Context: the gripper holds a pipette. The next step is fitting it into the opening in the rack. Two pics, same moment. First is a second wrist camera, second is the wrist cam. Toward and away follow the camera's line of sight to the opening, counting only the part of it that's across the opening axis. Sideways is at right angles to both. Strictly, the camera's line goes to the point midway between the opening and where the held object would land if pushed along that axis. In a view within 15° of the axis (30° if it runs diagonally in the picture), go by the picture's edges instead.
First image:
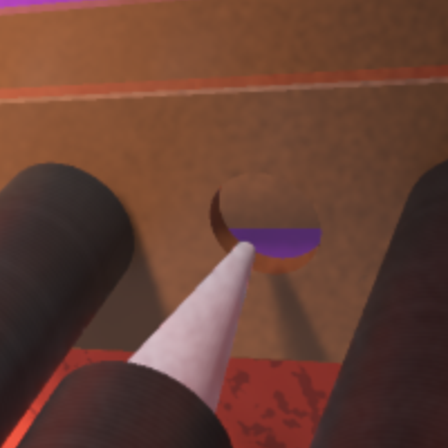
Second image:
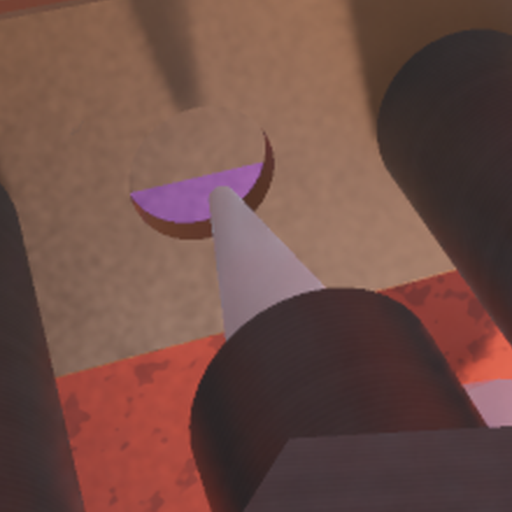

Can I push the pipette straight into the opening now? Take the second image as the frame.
Yes. It's lined up and straight, so push it straight in.
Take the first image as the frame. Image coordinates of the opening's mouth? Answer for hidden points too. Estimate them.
(264, 224)
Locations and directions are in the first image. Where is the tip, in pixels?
(246, 250)
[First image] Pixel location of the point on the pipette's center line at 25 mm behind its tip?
(162, 403)
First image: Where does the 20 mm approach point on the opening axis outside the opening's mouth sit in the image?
(203, 332)
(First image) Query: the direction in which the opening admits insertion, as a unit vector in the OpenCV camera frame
[0.40, -0.38, 0.83]
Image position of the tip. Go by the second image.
(221, 197)
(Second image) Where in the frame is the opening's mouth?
(202, 173)
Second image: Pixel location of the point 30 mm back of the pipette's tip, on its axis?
(317, 400)
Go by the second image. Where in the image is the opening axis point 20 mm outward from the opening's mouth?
(258, 292)
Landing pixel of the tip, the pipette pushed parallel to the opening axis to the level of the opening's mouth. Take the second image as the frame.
(208, 170)
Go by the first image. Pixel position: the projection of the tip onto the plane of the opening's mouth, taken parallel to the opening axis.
(260, 225)
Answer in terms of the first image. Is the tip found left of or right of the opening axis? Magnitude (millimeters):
left, 0.3 mm
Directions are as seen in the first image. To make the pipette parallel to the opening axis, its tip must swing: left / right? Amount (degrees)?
right, 1 deg
